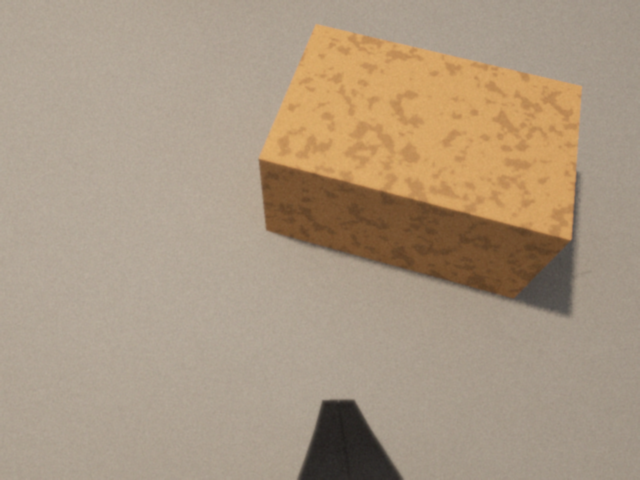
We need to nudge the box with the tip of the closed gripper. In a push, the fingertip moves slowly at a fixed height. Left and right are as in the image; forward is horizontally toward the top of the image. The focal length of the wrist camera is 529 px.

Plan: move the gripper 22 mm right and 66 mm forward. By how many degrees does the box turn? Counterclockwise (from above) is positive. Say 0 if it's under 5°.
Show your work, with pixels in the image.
The push goes from (337, 420) to (405, 194).
In the image, it goes mostly up.
The center of mass is at (415, 162).
The push's line passes through the center of mass.
Pushing up, through the center of mass, slides it with almost no turn.
Answer: 0

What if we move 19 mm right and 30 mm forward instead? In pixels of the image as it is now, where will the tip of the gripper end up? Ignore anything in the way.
(406, 305)

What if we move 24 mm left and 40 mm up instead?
(214, 381)

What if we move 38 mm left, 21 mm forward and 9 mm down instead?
(194, 346)
